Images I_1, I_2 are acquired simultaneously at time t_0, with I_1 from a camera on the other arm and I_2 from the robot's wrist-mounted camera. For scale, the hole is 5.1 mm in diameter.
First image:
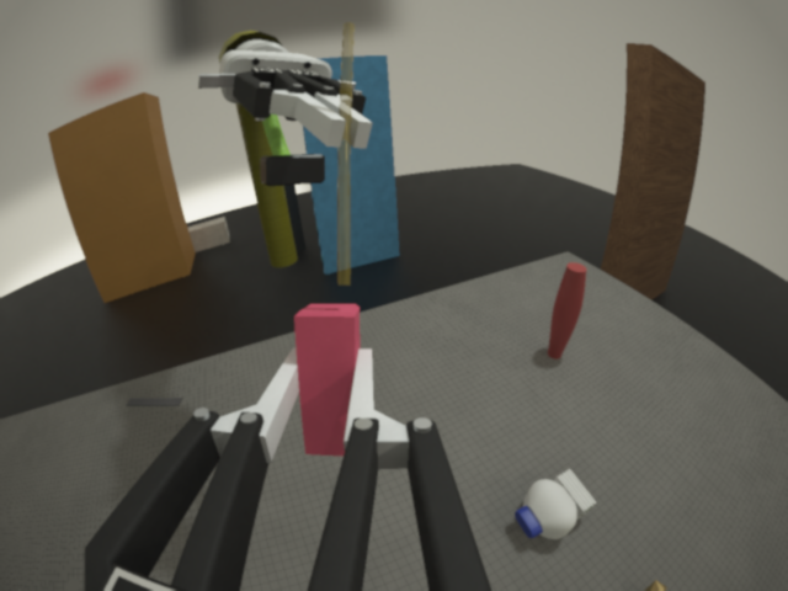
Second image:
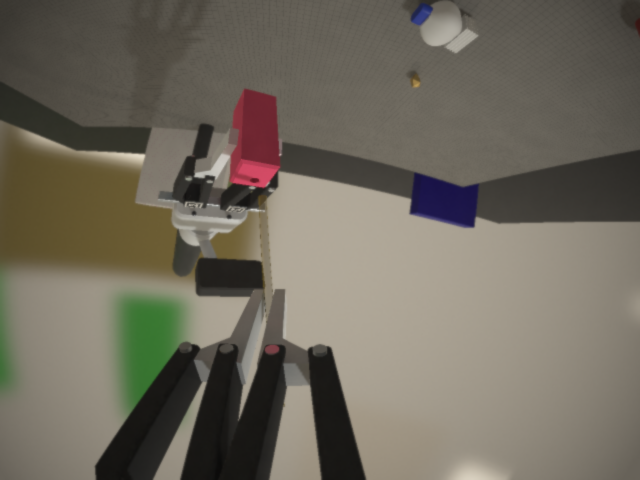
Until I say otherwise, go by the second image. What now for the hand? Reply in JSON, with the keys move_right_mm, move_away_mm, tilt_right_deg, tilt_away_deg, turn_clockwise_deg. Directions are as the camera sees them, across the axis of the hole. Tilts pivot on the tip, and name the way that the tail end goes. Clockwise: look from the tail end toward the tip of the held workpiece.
{"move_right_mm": -4.1, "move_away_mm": -2.7, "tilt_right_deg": 0, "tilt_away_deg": 0, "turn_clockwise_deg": 0}
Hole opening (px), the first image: (331, 309)
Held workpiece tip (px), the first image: (344, 284)
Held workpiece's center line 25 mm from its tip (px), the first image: (343, 213)
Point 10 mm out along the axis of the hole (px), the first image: (330, 281)
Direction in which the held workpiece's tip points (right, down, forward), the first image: [0.00, 0.99, 0.15]
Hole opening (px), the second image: (254, 180)
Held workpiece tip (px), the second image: (262, 196)
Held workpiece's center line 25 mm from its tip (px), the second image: (264, 241)
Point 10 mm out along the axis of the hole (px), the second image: (254, 196)
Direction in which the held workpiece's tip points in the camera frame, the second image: [-0.11, -0.95, 0.30]
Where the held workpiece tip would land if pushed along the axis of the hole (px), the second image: (262, 182)
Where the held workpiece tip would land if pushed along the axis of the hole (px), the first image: (344, 309)
